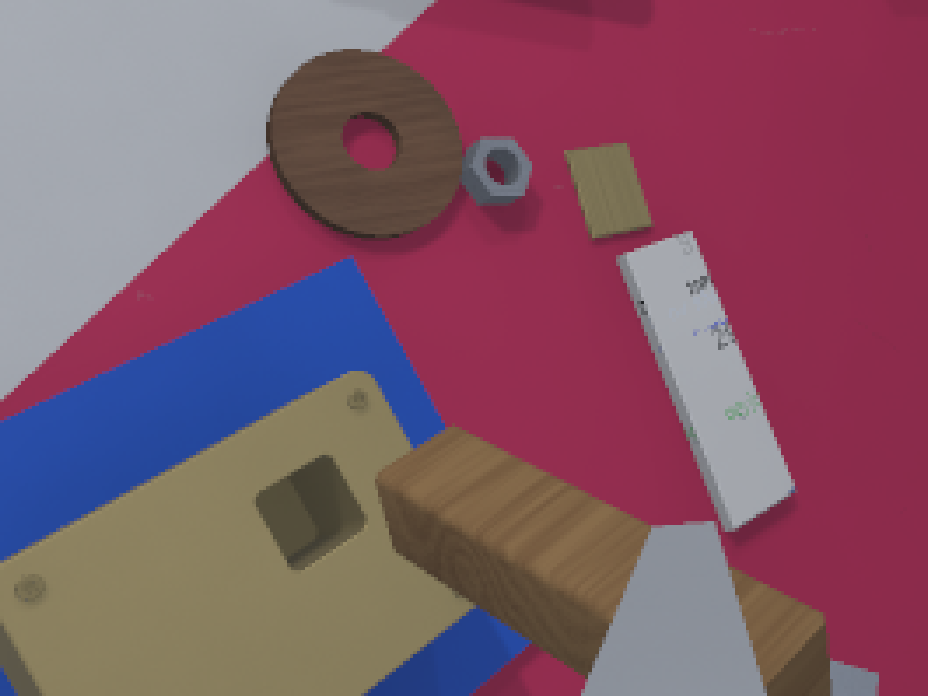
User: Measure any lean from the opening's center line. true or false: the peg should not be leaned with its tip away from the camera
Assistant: false
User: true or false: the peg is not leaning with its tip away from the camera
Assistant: true
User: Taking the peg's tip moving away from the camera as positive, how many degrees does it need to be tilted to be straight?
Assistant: 10.0°
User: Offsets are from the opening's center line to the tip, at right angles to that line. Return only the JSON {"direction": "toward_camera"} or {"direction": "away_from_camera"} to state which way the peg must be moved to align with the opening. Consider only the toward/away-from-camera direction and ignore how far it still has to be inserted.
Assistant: {"direction": "toward_camera"}
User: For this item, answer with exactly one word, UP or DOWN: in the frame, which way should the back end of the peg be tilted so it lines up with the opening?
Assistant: UP
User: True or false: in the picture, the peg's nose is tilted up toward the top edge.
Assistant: True
